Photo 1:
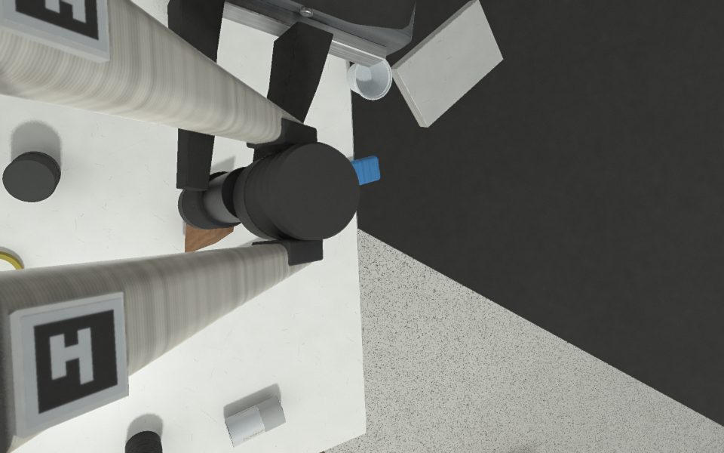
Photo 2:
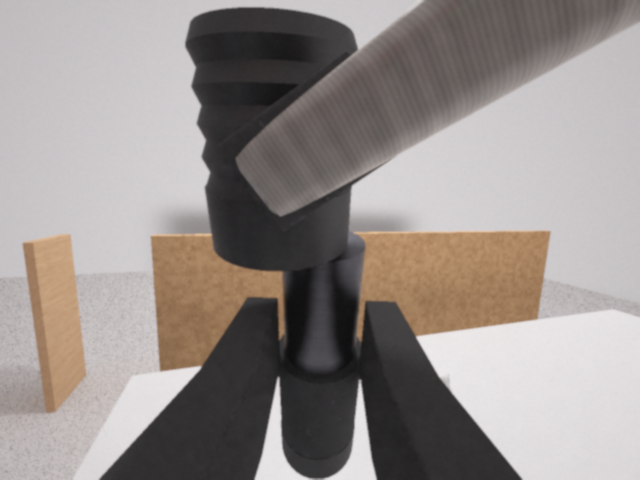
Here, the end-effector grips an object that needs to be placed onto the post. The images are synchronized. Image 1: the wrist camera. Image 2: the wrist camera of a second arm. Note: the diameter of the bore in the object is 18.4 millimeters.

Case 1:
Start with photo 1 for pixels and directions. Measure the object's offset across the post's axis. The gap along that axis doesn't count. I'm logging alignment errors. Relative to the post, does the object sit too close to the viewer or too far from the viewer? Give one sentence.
It sits too far from the viewer.
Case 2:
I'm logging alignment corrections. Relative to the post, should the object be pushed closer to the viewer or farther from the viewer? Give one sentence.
It should be pushed closer to the viewer.
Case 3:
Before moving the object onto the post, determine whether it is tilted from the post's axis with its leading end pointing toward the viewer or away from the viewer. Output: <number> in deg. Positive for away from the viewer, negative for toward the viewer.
0.0
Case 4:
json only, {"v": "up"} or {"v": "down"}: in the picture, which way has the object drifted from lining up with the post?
{"v": "down"}
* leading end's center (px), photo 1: (274, 198)
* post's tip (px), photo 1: (248, 193)
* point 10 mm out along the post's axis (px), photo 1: (258, 191)
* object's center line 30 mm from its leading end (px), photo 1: (310, 191)
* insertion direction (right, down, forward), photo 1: [-0.51, 0.02, 0.86]
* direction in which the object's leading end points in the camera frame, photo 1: [-0.51, 0.02, 0.86]
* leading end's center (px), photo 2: (282, 239)
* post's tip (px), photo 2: (323, 241)
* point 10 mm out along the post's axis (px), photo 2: (324, 196)
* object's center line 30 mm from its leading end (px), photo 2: (276, 79)
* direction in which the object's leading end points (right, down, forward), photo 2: [-0.02, 0.91, 0.41]
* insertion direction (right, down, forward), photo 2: [-0.02, 0.91, 0.41]
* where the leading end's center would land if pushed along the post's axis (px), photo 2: (282, 239)
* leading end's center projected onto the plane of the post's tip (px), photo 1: (273, 198)
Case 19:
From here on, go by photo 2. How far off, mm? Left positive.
8.8 mm
